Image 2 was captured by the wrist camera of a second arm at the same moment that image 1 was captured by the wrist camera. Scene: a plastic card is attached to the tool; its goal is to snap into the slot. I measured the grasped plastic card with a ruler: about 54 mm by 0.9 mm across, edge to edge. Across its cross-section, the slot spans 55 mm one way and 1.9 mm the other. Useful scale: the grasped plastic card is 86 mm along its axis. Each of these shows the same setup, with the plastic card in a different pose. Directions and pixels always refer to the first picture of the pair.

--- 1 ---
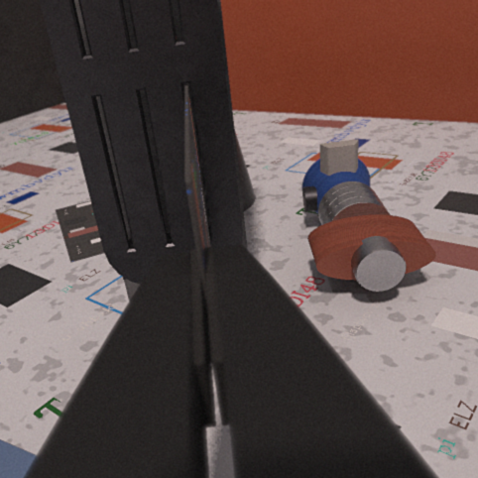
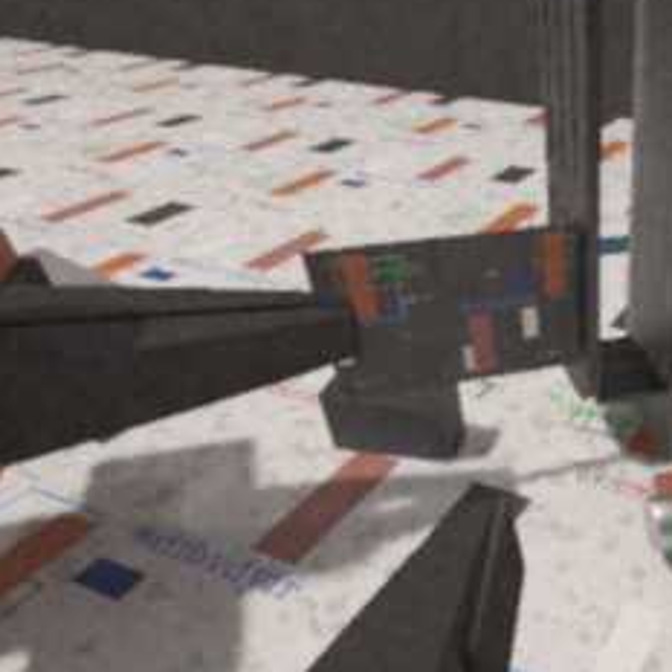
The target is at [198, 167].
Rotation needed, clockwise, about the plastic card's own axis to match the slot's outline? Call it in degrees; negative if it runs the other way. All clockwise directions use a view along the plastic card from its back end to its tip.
0

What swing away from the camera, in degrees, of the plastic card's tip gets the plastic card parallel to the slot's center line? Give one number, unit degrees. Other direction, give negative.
0

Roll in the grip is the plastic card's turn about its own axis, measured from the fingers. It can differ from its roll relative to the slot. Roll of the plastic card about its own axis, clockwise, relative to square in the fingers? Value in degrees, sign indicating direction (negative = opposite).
0
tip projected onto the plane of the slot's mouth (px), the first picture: [198, 167]
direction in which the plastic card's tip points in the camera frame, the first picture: [-0.03, -0.46, 0.89]

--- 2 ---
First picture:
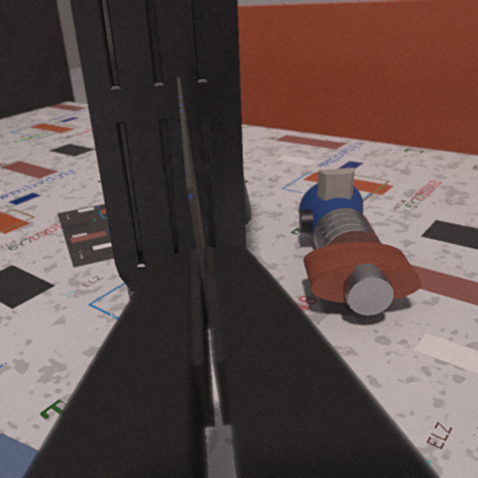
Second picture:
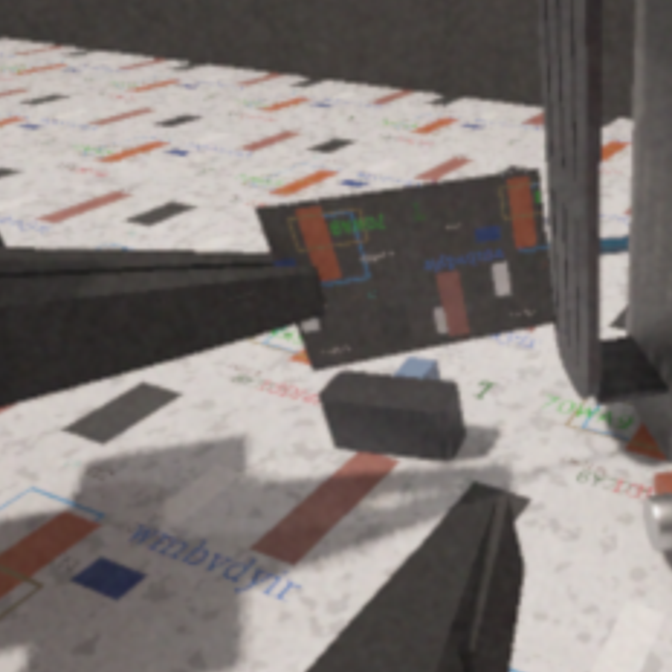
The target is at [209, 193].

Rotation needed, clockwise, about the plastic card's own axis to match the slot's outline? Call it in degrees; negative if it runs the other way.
4

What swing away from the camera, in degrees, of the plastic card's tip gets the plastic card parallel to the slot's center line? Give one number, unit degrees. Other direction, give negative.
2

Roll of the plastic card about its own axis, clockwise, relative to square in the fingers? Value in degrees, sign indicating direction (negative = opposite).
0
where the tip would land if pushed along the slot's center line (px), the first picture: [190, 152]
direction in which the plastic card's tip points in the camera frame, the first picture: [-0.06, -0.50, 0.87]

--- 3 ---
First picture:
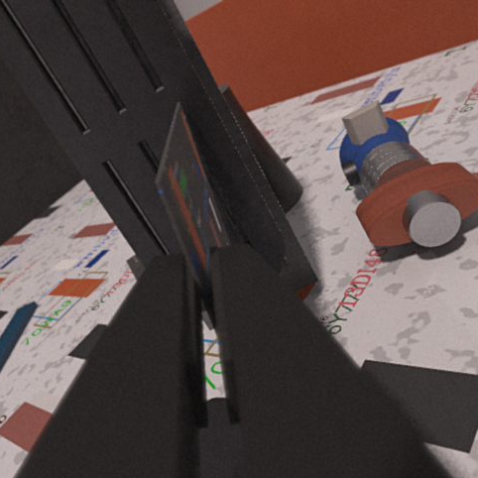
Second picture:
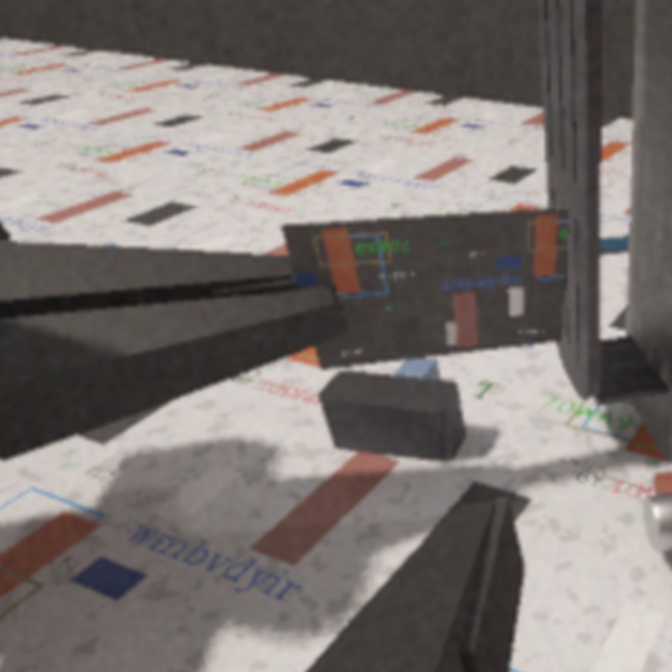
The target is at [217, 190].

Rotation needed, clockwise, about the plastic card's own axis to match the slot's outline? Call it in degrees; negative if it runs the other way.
-10

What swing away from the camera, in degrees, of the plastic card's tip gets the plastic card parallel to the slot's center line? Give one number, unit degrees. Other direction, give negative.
-2

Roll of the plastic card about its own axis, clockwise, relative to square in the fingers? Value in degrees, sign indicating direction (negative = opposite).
-11
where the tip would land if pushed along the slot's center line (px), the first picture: [205, 175]
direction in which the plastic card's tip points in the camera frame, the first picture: [0.00, -0.42, 0.91]

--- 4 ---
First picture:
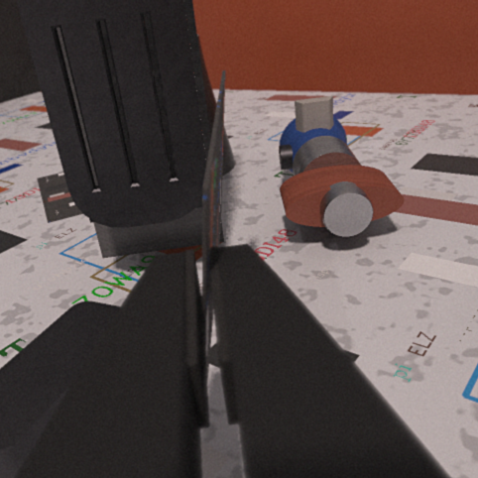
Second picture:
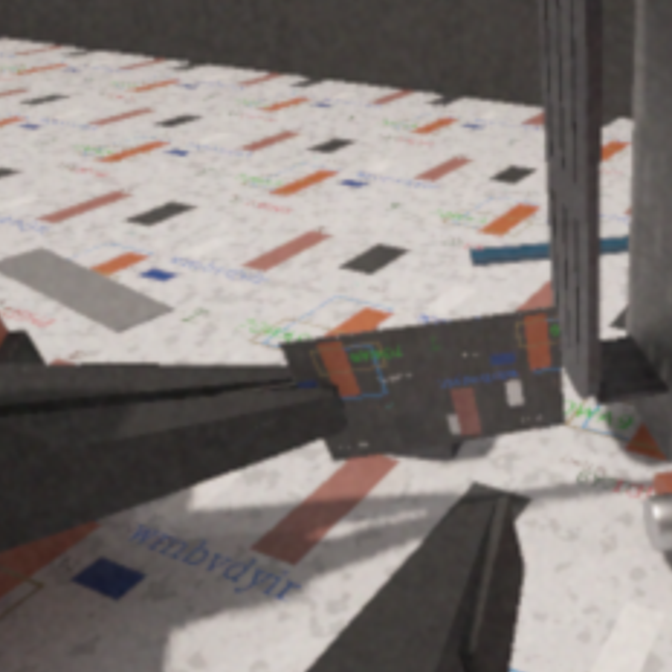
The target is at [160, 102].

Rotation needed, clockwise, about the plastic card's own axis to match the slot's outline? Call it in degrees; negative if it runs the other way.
-8

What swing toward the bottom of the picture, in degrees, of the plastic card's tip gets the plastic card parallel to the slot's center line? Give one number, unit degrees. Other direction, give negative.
4

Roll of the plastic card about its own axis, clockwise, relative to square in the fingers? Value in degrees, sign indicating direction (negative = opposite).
8
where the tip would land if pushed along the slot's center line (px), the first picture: [219, 144]
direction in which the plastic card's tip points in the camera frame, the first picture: [0.07, -0.52, 0.85]
